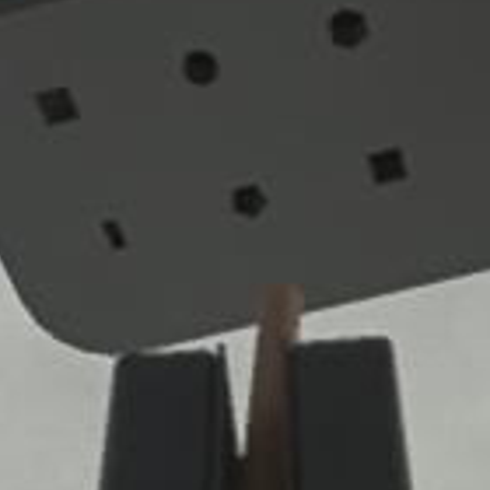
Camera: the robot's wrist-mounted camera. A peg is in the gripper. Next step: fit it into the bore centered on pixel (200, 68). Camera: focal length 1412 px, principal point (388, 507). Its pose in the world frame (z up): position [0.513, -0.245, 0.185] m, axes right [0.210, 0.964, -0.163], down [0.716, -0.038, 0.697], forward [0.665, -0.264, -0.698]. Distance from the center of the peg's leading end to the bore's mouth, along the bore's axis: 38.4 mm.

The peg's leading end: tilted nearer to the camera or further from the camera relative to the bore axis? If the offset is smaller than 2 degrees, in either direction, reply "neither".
neither
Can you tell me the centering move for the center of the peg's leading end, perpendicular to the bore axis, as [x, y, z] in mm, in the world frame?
[-10.2, -8.0, 1.6]
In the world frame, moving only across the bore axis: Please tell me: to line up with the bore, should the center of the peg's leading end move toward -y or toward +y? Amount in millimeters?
-y, 8.0 mm
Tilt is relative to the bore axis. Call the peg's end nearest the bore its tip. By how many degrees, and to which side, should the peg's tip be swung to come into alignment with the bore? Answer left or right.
2.0 degrees, left
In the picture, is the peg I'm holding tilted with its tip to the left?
No
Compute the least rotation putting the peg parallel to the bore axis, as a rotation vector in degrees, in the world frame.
[-2, -1, 0]
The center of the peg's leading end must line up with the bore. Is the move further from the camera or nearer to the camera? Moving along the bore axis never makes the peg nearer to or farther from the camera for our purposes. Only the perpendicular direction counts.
Nearer
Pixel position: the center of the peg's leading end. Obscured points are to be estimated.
(281, 299)
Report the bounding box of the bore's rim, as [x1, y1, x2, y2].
[181, 50, 219, 85]
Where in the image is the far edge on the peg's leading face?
(279, 316)
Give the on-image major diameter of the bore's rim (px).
39 px
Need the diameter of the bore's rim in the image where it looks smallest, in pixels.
35 px
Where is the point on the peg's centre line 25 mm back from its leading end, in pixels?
(266, 454)
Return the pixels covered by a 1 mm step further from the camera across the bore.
7.8
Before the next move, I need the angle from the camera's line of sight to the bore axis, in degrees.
25.1 degrees
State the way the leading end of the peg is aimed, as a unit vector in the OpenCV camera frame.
[0.00, -0.68, 0.73]
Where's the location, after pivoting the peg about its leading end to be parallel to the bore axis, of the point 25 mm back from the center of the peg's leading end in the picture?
(276, 450)
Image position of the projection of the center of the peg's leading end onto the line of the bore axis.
(177, 233)
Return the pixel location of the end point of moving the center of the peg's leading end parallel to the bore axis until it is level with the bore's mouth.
(287, 129)
